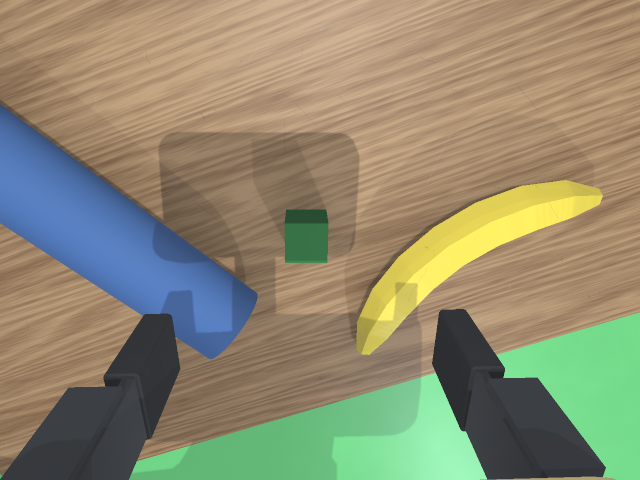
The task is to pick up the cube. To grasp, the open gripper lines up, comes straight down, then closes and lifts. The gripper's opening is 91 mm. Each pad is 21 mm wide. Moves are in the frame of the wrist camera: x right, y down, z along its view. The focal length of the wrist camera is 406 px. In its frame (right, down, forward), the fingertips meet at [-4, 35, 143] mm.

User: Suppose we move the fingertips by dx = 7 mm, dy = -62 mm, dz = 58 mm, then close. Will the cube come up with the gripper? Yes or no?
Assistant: No

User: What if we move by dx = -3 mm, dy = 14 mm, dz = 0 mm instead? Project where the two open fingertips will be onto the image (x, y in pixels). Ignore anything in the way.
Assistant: [169, 383] and [427, 377]

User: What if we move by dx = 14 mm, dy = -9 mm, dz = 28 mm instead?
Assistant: [233, 304] and [448, 301]

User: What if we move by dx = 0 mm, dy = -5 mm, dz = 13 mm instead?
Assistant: [188, 320] and [424, 316]

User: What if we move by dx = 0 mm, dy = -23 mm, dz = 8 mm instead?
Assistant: [184, 274] and [428, 271]

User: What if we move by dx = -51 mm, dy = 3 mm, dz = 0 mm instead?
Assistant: [31, 351] and [292, 346]

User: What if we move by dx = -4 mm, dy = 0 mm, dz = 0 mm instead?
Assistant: [164, 342] and [423, 338]

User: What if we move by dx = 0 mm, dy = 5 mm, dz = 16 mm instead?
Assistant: [192, 344] and [424, 340]

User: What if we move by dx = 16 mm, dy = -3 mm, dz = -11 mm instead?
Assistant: [214, 342] and [492, 337]
